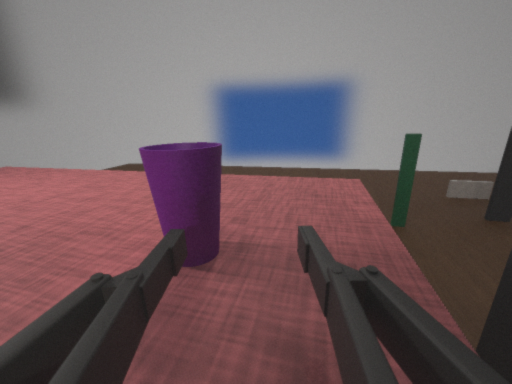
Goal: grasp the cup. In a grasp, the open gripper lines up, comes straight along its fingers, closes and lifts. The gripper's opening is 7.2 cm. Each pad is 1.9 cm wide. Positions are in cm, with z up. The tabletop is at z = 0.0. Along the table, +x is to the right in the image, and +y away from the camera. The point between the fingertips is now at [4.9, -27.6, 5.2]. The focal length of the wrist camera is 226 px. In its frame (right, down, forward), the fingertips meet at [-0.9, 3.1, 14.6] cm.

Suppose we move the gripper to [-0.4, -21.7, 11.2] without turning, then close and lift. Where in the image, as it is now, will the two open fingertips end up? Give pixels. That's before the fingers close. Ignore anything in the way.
[134, 141] and [222, 138]

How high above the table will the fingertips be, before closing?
11.2 cm

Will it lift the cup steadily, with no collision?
Yes.
